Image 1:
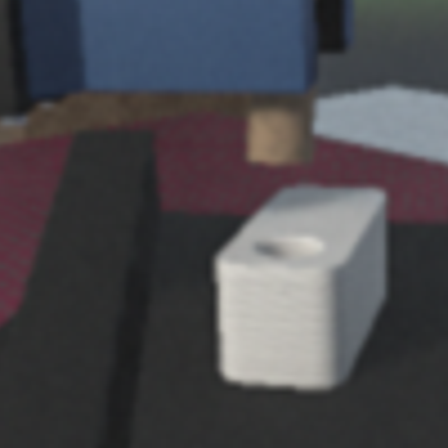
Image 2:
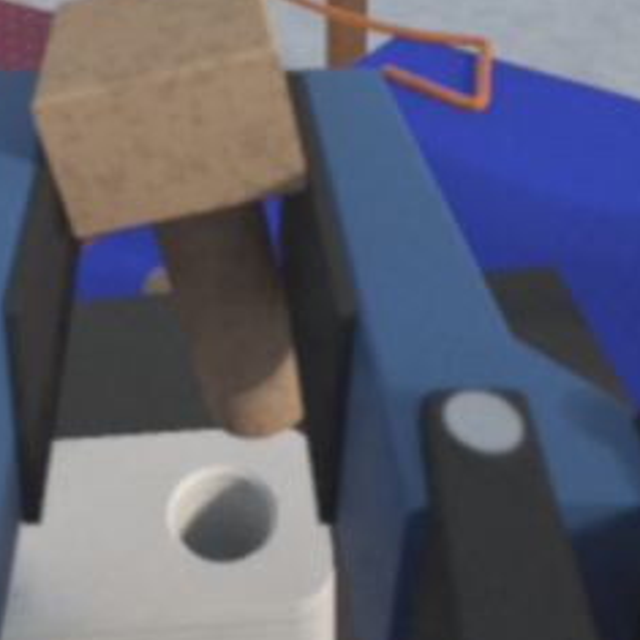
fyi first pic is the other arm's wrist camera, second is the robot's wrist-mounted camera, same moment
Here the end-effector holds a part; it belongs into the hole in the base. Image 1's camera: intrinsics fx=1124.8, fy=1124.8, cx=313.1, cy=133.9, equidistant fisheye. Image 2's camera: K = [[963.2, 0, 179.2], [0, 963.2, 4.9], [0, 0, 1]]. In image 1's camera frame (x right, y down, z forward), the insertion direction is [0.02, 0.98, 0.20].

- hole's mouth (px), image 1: (288, 246)
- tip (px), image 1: (281, 160)
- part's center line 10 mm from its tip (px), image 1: (282, 108)
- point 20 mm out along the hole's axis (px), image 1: (286, 149)
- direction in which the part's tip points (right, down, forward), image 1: [-0.02, 1.00, 0.05]
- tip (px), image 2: (258, 396)
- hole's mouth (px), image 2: (222, 511)
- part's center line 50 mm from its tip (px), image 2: (157, 34)
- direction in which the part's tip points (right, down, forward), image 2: [0.24, 0.89, 0.40]
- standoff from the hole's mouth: 19.1 mm
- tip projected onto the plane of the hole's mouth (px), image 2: (265, 506)
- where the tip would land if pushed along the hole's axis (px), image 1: (283, 255)
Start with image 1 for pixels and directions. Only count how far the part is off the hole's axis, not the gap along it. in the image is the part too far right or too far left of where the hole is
too far left
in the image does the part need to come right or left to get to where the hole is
right
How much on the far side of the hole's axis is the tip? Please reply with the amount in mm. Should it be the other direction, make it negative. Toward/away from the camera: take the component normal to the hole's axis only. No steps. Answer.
-5.5
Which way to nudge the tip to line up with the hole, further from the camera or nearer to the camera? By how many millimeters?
further, 5.5 mm
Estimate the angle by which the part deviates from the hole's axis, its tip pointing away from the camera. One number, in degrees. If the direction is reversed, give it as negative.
-9
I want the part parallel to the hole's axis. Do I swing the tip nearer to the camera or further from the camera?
further
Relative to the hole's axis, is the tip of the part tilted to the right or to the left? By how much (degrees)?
left, 2 degrees
